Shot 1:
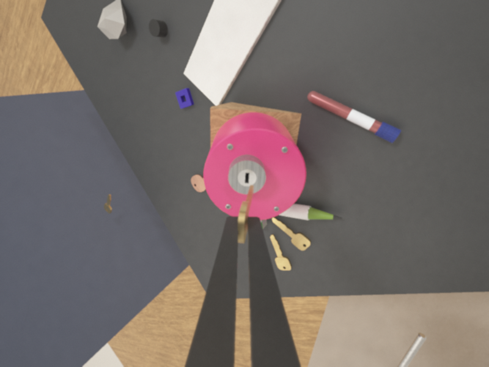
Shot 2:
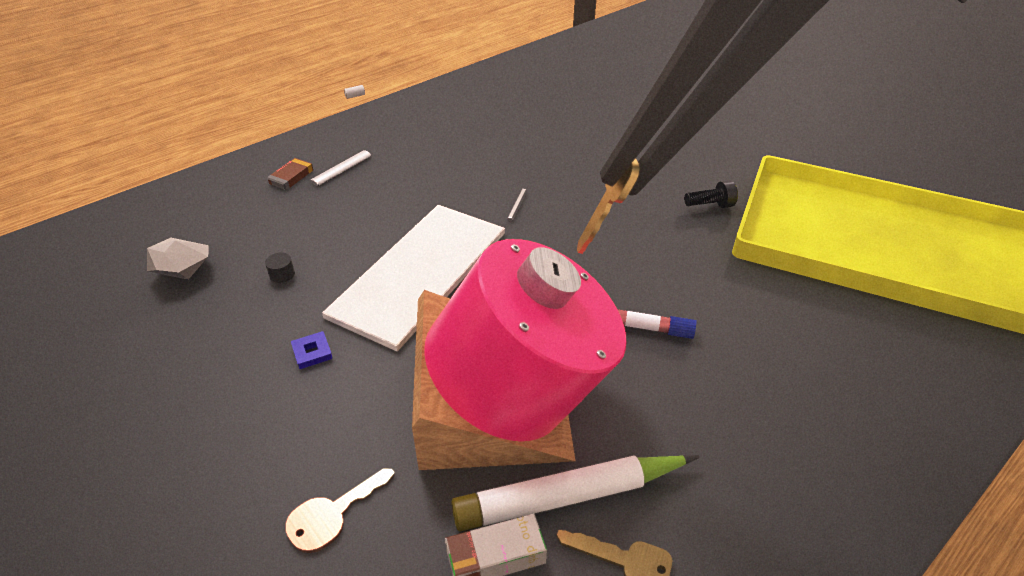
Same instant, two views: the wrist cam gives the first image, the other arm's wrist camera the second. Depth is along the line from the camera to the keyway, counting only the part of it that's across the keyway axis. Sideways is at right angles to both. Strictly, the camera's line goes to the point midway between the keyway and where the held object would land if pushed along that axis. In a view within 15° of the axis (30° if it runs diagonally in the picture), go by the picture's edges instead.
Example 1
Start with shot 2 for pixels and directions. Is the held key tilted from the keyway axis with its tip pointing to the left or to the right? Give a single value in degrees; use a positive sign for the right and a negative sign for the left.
8
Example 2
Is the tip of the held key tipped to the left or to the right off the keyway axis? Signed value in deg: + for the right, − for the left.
8
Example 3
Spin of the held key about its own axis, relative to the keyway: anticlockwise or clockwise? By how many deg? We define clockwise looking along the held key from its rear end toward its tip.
Anticlockwise, 2 degrees
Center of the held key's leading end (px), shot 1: (252, 188)
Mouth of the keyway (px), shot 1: (247, 178)
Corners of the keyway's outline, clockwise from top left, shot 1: (245, 172), (249, 172), (248, 183), (244, 183)
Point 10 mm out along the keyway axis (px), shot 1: (247, 184)
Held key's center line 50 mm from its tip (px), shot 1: (241, 230)
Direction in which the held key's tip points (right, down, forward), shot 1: [0.14, -0.41, 0.90]
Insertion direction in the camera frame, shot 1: [0.00, -0.47, 0.89]
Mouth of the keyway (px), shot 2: (555, 269)
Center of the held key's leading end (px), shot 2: (579, 251)
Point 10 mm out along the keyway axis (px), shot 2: (567, 254)
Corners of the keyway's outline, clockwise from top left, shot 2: (552, 262), (557, 264), (559, 276), (554, 274)
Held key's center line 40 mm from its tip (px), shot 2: (619, 180)
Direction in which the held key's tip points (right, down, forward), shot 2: [-0.37, 0.73, 0.58]
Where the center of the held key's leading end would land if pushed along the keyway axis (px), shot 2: (562, 272)
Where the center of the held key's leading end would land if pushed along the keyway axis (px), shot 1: (251, 179)
